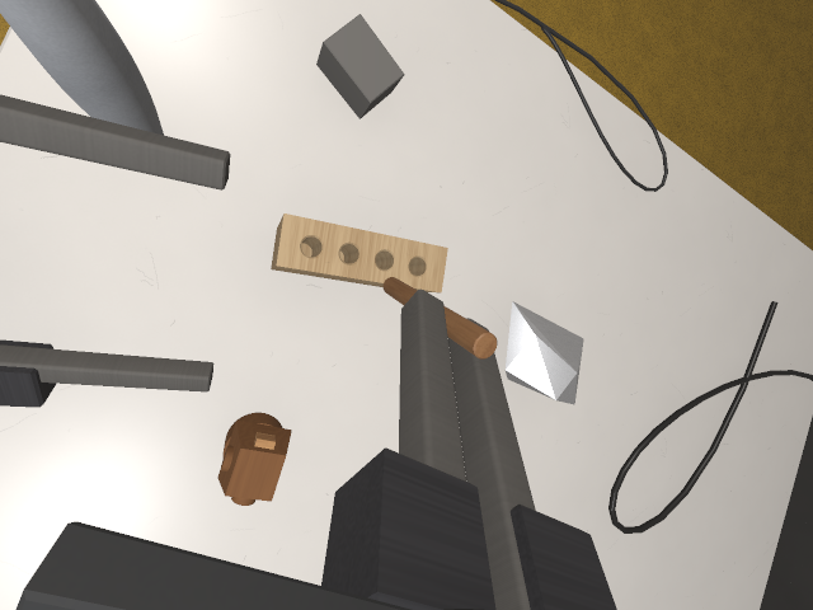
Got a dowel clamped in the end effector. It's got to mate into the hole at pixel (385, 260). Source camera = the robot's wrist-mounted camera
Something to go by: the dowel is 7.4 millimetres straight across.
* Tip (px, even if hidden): [391, 285]
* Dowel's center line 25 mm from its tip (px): [416, 302]
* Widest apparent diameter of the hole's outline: 19 px
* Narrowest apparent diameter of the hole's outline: 18 px
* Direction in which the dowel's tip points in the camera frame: [-0.40, -0.28, 0.88]
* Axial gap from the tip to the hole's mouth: 9.9 mm
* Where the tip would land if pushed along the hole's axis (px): [383, 285]
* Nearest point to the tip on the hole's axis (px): [392, 259]
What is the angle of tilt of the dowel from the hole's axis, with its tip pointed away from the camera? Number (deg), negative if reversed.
-2
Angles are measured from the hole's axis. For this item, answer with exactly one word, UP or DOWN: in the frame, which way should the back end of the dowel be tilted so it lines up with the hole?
UP
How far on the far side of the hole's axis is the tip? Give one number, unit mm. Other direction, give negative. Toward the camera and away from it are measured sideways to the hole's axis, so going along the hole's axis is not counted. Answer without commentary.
-1.6
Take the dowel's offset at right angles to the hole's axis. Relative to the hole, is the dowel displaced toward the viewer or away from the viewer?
Toward the viewer
